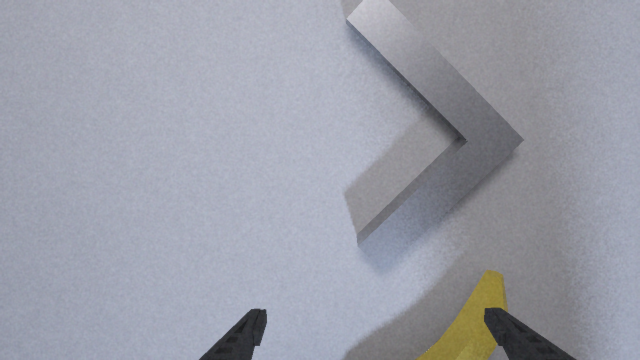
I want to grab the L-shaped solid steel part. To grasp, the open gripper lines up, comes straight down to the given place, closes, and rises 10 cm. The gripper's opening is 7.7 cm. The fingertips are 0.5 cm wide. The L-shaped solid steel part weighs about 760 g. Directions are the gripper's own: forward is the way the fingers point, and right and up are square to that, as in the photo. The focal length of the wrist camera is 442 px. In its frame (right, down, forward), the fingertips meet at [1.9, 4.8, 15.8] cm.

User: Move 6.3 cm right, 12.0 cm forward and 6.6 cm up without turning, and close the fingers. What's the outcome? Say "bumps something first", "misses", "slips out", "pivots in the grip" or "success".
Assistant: pivots in the grip

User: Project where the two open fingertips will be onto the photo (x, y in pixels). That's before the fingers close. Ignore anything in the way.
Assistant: [400, 107] and [534, 103]

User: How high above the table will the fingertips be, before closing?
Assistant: 1.0 cm
